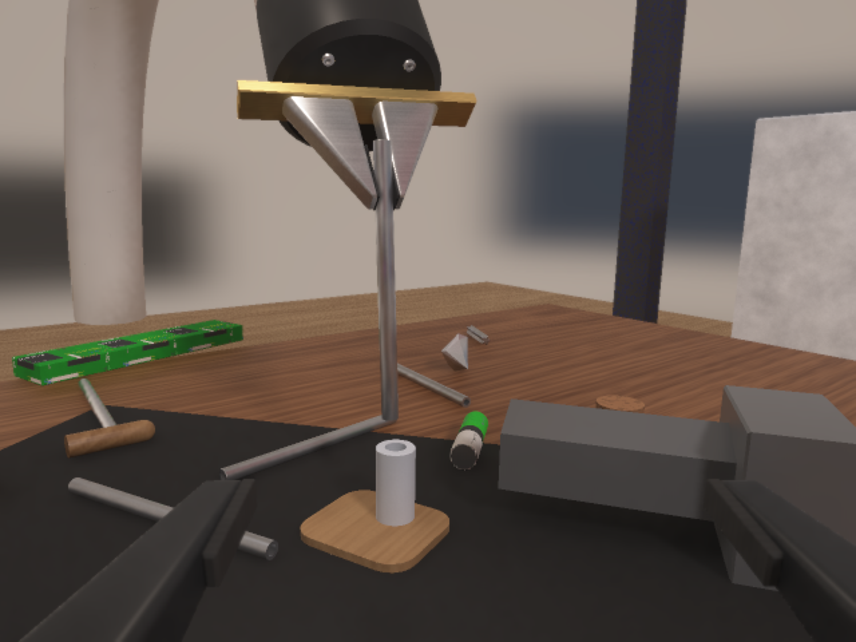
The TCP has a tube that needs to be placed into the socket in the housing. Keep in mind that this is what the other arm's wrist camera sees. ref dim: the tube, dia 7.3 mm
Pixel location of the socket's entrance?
(395, 446)

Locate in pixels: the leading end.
(390, 417)

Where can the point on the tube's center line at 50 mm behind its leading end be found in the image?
(386, 300)

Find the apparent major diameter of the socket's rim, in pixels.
22 px

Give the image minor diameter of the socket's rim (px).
9 px

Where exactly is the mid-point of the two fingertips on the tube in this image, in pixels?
(386, 203)

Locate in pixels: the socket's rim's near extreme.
(395, 451)

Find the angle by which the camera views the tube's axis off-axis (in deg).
72°

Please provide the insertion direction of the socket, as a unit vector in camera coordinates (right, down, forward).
[-0.02, 0.98, 0.20]

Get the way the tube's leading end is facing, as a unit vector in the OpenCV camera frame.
[0.02, 0.99, 0.17]

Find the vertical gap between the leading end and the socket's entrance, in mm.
9 mm

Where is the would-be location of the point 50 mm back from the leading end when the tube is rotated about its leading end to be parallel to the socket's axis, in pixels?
(391, 301)

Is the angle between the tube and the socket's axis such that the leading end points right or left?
right

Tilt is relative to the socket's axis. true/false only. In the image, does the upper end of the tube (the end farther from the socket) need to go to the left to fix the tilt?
false

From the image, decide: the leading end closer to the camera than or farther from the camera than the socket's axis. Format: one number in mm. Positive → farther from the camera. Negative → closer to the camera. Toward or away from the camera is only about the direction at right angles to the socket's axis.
10

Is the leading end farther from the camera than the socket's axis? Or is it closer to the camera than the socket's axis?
farther

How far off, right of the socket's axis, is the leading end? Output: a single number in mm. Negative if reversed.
-2

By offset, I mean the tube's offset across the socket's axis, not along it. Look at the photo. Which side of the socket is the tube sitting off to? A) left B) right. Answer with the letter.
A

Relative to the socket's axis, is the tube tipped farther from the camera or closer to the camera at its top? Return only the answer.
farther

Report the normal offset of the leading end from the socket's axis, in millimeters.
10 mm
